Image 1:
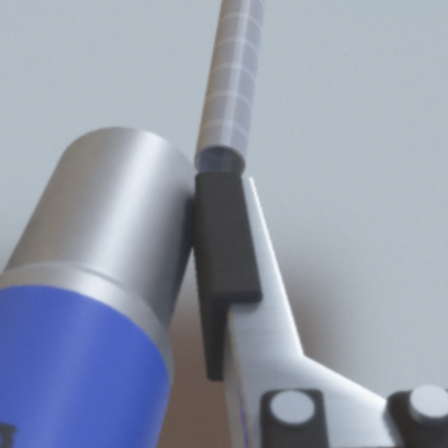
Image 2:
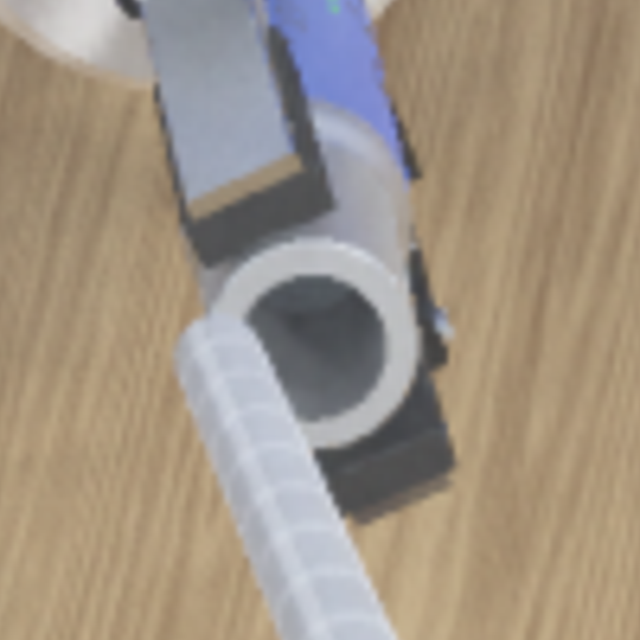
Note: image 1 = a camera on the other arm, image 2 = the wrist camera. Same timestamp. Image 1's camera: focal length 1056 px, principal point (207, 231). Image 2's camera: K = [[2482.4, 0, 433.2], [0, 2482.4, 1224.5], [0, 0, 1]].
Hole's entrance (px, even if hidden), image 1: (130, 190)
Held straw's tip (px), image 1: (219, 164)
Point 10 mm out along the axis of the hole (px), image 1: (144, 154)
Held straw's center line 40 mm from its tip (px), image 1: (239, 26)
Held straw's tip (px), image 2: (218, 358)
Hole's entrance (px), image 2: (312, 349)
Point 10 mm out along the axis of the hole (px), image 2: (318, 388)
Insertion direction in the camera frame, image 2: [-0.09, -0.67, 0.74]
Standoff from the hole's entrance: 19.2 mm
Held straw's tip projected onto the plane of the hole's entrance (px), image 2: (213, 283)
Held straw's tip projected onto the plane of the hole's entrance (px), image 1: (199, 233)
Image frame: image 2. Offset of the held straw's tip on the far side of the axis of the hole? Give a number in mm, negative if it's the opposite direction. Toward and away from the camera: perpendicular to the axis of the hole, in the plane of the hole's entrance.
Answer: -7.9
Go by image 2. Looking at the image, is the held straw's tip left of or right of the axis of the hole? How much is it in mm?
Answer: Left, 9.8 mm
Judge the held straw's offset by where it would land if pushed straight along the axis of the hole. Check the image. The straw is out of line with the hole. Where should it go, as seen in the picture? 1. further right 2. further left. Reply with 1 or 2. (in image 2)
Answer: 1
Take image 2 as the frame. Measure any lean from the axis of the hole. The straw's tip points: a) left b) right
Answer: a
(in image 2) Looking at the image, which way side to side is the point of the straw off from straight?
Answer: Left
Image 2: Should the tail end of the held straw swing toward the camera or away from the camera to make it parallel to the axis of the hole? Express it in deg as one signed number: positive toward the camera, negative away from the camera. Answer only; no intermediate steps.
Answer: 0.9
